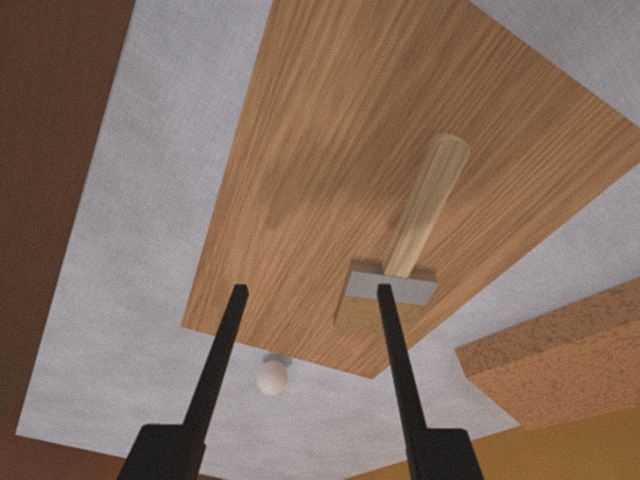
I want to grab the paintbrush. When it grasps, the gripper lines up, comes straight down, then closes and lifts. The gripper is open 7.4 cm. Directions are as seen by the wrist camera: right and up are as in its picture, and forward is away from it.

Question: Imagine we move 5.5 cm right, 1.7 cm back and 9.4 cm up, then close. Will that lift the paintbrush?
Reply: No

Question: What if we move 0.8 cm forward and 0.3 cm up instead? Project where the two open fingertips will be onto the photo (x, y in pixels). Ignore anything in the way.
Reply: (252, 280) and (373, 280)

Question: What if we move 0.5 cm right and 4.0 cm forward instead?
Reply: (270, 277) and (372, 277)

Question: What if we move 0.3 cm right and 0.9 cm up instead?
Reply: (254, 271) and (382, 271)

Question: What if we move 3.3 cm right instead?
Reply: (306, 287) and (435, 287)

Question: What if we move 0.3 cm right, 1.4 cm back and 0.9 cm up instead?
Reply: (247, 275) and (387, 275)

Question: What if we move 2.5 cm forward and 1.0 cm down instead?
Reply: (258, 295) and (368, 295)

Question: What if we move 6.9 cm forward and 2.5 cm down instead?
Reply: (270, 302) and (359, 302)

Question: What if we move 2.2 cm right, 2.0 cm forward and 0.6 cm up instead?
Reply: (290, 273) and (405, 272)
